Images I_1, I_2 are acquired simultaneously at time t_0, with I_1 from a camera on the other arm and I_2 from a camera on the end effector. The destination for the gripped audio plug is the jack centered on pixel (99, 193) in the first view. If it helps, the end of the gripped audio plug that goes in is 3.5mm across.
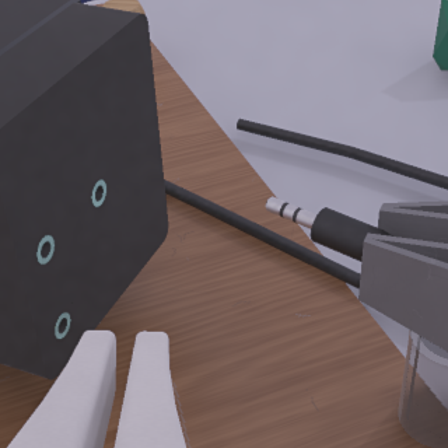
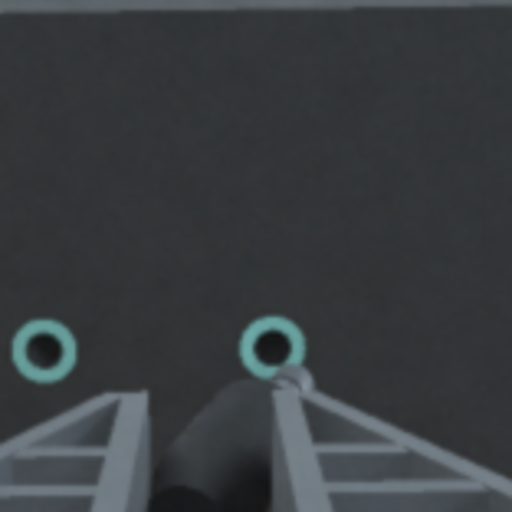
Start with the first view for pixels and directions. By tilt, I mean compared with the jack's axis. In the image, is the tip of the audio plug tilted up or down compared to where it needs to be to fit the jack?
up
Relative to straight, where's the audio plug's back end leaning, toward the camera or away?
It's leaning toward the camera.
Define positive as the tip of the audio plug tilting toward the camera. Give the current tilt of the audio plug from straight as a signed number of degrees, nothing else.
-11
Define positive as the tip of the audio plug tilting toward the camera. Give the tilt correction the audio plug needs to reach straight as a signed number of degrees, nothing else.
11
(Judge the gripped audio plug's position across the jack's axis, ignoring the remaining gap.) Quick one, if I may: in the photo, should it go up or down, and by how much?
Down, 6.8 mm
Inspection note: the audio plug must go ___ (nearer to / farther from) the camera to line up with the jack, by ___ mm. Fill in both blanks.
Farther from, 5.3 mm
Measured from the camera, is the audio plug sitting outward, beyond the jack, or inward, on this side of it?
Inward
